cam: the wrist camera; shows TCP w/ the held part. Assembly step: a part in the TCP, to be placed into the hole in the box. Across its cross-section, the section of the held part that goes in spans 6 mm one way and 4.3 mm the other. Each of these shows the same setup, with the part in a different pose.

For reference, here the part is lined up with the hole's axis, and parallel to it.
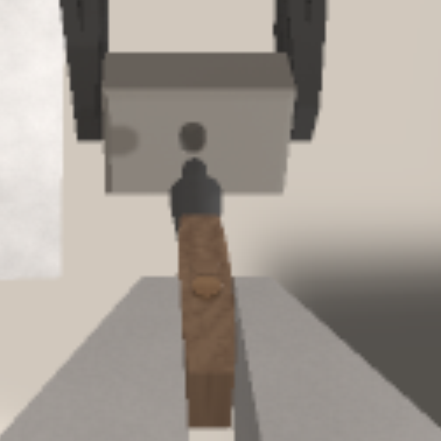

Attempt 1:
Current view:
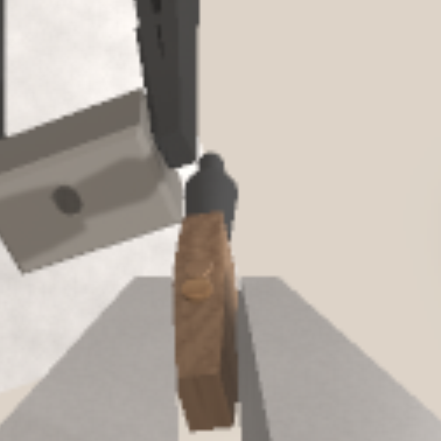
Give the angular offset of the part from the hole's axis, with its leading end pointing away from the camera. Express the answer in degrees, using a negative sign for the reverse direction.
-4

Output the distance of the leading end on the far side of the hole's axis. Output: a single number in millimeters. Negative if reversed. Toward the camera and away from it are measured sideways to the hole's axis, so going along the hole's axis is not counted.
-12.5

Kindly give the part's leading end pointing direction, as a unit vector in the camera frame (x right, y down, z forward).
[0.07, -0.69, 0.72]

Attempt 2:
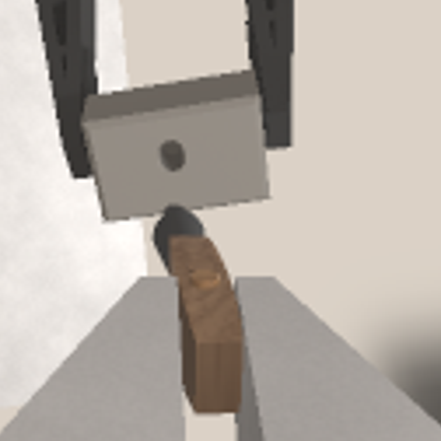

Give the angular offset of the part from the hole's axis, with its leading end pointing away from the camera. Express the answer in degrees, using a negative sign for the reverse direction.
6

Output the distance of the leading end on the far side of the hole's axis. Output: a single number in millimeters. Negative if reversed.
3.2

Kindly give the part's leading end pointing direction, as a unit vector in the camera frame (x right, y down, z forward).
[-0.08, -0.48, 0.88]

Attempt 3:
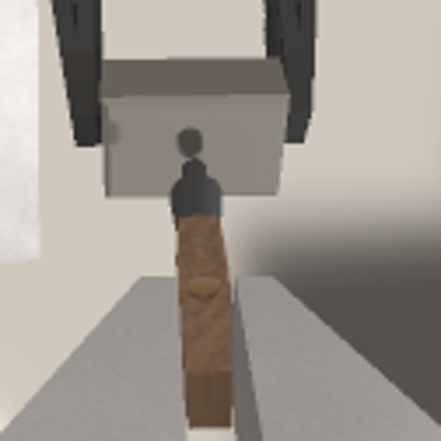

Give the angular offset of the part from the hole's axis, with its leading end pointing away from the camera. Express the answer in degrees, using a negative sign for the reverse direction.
2

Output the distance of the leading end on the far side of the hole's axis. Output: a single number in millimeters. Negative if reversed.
-3.0

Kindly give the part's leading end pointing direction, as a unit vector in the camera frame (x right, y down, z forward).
[0.00, -0.67, 0.74]

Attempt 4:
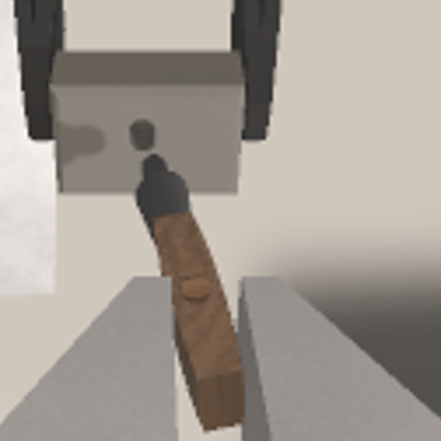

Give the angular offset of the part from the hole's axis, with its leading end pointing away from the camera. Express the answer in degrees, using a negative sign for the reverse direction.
-3

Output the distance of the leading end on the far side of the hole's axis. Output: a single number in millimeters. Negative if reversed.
0.2

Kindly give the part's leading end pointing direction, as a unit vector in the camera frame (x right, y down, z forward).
[-0.16, -0.68, 0.71]

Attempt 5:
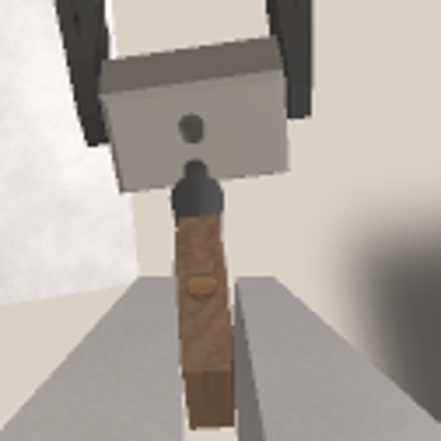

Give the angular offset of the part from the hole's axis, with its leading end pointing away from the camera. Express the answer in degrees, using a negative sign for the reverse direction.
0

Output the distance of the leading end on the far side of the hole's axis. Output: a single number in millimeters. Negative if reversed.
-2.1

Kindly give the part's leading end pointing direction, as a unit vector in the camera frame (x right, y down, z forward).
[0.01, -0.67, 0.75]

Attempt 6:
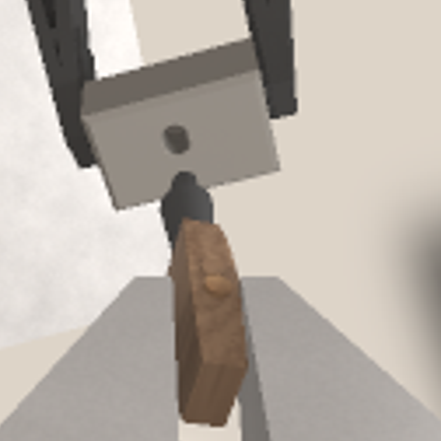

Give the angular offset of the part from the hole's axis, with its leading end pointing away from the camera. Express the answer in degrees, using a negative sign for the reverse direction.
2

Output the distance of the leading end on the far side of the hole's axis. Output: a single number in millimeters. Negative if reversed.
-1.4

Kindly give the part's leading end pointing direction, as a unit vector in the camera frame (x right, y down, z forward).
[-0.04, -0.62, 0.78]

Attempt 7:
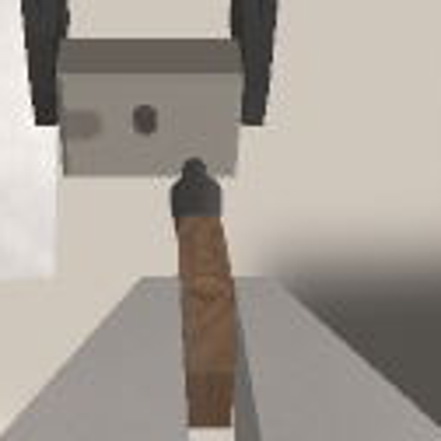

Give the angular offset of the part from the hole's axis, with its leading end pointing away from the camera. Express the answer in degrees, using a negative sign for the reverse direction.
0

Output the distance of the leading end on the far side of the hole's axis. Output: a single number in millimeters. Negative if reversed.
0.4

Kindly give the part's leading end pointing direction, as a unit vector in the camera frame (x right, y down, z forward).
[0.00, -0.67, 0.74]
